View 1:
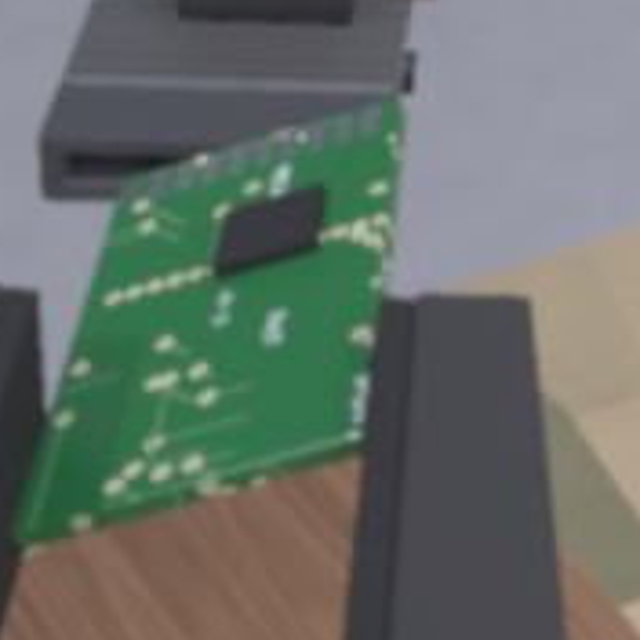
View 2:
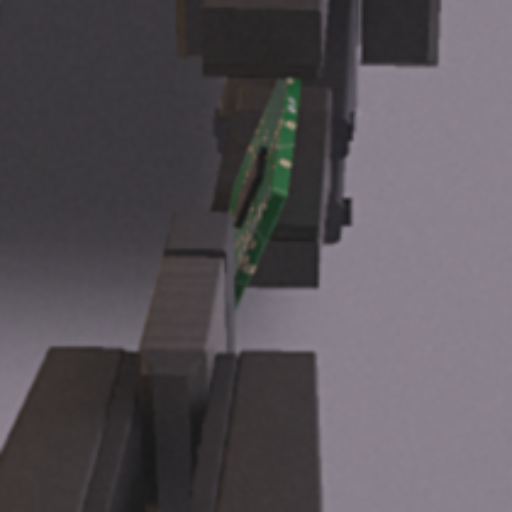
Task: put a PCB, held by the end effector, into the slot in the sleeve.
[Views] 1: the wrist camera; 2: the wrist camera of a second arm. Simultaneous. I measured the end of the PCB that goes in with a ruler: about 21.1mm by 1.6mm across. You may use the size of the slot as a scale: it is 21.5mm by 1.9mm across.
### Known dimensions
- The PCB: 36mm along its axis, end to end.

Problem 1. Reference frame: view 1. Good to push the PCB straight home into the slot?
No. Turn the PCB 21.0° clockwise, as seen from its rear end. Shift the PCB 3.1 mm left and 4.3 mm away from the camera. Then push it straight in.

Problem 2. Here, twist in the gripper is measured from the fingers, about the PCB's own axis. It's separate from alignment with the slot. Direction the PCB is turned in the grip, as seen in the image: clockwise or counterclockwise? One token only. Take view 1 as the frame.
counterclockwise

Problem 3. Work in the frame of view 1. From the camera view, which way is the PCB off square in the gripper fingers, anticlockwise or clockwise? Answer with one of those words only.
anticlockwise
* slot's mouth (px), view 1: [214, 174]
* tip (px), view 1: [264, 146]
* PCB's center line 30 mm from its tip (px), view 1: [204, 427]
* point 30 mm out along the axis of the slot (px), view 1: [144, 455]
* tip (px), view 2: [242, 277]
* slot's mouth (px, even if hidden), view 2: [206, 317]
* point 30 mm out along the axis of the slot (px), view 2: [234, 172]
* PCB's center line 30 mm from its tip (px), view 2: [265, 138]
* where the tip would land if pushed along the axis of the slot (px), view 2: [241, 286]
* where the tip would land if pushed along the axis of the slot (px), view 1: [267, 133]
